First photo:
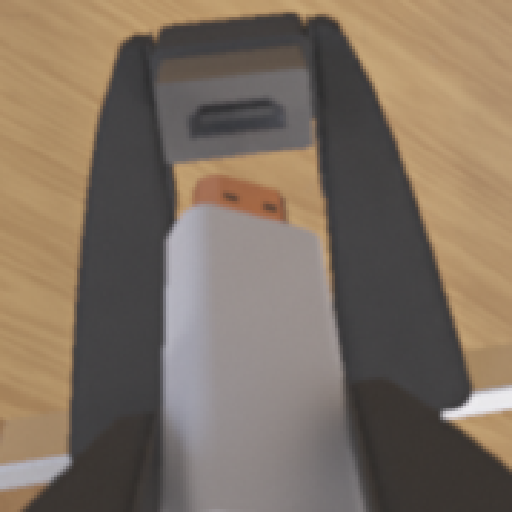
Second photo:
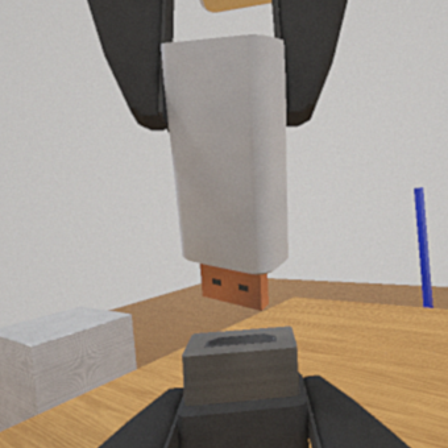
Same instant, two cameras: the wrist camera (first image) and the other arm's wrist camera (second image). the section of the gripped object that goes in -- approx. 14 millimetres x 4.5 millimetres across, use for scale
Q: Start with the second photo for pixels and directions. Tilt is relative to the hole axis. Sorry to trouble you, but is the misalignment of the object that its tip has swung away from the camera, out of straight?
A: Yes
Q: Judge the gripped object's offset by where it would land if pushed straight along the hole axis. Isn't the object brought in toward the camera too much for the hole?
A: Yes
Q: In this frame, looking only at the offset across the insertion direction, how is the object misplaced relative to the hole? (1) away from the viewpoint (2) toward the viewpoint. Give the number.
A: 2
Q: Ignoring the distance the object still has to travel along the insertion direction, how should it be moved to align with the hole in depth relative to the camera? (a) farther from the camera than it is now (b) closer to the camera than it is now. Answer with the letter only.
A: a
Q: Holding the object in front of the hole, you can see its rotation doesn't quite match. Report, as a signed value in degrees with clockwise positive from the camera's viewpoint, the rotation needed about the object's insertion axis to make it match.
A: -31 degrees
